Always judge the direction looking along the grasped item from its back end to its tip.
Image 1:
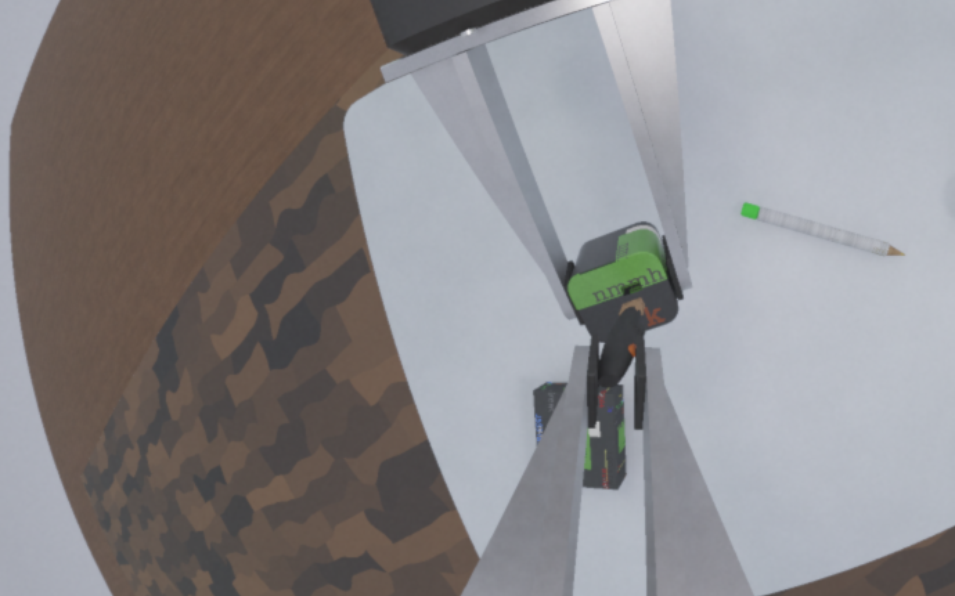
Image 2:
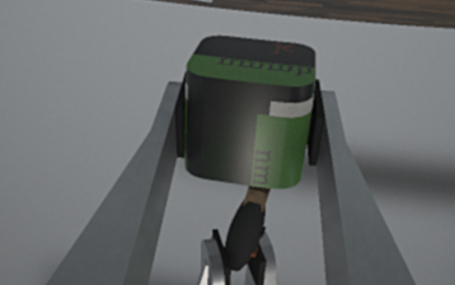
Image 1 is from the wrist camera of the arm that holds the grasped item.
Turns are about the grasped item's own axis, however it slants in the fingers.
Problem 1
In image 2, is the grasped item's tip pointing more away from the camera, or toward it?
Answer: Toward

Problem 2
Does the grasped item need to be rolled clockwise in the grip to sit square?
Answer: Yes

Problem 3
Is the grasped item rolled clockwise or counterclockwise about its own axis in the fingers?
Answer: Counterclockwise
